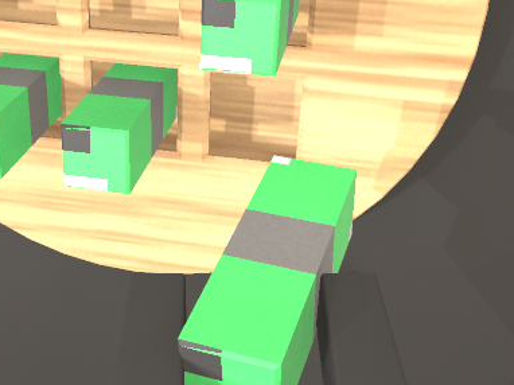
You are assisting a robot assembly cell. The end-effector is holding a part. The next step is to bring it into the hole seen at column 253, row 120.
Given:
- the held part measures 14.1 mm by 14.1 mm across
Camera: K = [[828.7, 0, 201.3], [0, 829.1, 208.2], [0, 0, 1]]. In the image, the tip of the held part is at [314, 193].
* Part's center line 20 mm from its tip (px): [281, 269]
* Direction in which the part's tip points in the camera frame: [0.36, -0.60, 0.71]
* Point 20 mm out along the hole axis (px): [239, 157]
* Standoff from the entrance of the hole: 45.1 mm
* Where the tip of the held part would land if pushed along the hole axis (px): [331, 100]
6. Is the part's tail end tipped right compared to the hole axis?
No
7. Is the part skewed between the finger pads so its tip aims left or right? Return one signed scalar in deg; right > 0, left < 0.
20.8
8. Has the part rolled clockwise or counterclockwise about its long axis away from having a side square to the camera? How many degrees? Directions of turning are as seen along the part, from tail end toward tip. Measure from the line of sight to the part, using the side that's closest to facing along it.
16.4° counterclockwise
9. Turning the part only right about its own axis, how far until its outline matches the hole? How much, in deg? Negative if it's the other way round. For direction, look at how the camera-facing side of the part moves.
1.4
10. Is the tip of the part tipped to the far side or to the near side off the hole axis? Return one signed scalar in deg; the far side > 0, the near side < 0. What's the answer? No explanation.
-12.7
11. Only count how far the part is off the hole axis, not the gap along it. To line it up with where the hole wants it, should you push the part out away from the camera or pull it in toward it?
Push out
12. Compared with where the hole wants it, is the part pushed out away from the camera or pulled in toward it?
Pulled in
